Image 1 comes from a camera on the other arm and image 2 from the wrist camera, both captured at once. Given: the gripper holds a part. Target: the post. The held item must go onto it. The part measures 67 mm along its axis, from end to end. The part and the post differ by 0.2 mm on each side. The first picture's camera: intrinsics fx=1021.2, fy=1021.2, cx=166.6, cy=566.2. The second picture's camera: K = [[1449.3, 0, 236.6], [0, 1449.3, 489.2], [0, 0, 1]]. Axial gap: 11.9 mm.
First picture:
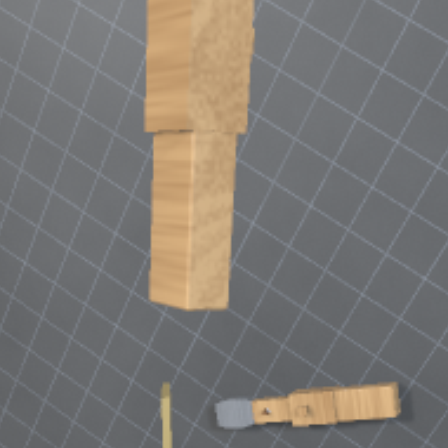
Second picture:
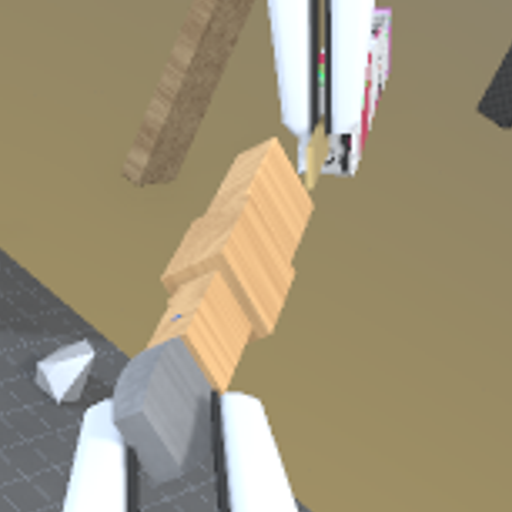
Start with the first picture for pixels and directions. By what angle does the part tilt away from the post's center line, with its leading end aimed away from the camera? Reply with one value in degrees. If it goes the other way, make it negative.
-10

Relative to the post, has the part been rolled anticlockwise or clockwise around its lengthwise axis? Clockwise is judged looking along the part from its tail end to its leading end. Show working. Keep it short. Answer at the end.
Across its leading end, its midline runs from [166, 306] to [208, 305]
Matched to the post, that would run from [164, 304] to [211, 306]
So it's rolled about 28° anticlockwise
So: Anticlockwise

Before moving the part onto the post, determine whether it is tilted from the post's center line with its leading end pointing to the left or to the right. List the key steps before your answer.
Leading end at [187, 305]
30 mm back along its center line: [197, 50]
If it were straight, that would be at [181, 49]
The difference has a component of 16.7 px to the right
At about 8.46 px/mm, that's 16.7 / 8.46 = 2.0 mm
Its tail end leans asin(2.0 / 30) = 4° that way, so its leading end points to the left
So: Left

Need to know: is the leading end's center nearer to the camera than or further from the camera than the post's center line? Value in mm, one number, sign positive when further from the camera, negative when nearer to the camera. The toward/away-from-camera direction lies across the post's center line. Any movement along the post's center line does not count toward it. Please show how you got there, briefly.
The first picture: leading end at [187, 305], post at [165, 390]
The second picture: leading end at [276, 180], post at [309, 168]
Let g be the gap along the axis, d the offset away from the first picture's camera, and s the offset to the right in the first picture
s ≈ 3.3 mm
In the first picture it looks 10.8 mm out along the axis: 0.94 g + 0.35 d = 10.8
In the second picture it looks 3.3 mm out along the axis: 0.23 g + 0.88 d + 0.42 s = 3.3
Solving: g = 11.8 mm, d = -0.9 mm
So: -0.9

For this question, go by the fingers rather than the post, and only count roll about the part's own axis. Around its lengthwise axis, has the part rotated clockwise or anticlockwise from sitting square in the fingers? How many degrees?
Anticlockwise, 29°

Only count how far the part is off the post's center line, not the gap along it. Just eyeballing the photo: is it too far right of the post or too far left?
It's too far right.

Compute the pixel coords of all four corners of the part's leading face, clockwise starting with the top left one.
[148, 301], [188, 300], [229, 310], [186, 311]

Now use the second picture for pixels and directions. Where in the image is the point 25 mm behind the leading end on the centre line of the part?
[237, 261]

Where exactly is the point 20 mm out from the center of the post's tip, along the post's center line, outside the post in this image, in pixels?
[293, 202]

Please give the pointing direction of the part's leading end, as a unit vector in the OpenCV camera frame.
[0.20, -0.56, 0.81]

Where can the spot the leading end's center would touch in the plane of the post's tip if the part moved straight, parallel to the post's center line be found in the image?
[286, 161]

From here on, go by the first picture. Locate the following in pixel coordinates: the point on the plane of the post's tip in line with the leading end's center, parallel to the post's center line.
[189, 392]

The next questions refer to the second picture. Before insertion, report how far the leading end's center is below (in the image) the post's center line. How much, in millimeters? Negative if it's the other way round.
-0.9

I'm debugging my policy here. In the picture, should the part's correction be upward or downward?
Downward

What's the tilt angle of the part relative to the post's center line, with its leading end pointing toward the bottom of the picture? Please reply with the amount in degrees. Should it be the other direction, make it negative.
-10

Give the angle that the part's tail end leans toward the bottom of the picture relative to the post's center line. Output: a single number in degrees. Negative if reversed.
+10
